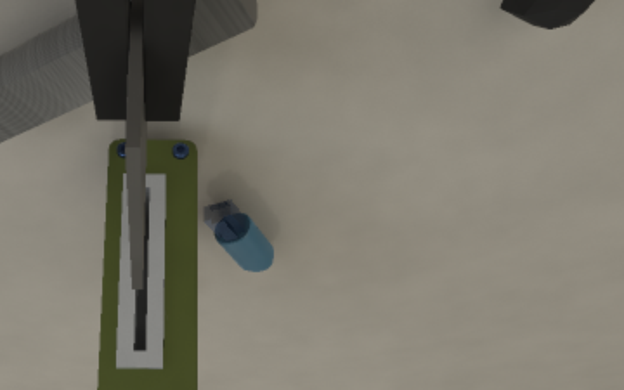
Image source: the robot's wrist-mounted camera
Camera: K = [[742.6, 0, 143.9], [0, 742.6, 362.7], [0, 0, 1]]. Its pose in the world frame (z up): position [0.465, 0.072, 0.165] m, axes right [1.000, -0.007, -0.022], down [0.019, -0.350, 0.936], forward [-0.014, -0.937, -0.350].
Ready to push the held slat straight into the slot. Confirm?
Yes. It's lined up and straight, so push it straight in.
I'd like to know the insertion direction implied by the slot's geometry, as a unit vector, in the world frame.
[0.00, -1.00, 0.00]
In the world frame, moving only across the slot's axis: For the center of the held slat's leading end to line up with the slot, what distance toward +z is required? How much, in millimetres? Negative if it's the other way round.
0
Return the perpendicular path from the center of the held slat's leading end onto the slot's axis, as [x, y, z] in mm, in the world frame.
[0.1, 0.0, 0.1]
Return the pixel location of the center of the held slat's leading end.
(140, 192)
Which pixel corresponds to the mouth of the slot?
(142, 265)
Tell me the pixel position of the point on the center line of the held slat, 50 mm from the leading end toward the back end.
(137, 47)
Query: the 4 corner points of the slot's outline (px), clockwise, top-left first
(138, 187), (149, 187), (146, 351), (133, 350)
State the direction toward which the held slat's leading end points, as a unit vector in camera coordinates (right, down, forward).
[0.01, 0.35, 0.94]
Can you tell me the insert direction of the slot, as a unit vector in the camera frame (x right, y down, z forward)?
[0.01, 0.35, 0.94]
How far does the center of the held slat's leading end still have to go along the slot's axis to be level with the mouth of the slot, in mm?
39 mm
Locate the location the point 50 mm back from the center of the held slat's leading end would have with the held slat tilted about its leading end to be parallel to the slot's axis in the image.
(137, 46)
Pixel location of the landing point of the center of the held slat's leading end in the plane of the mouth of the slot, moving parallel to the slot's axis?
(141, 265)
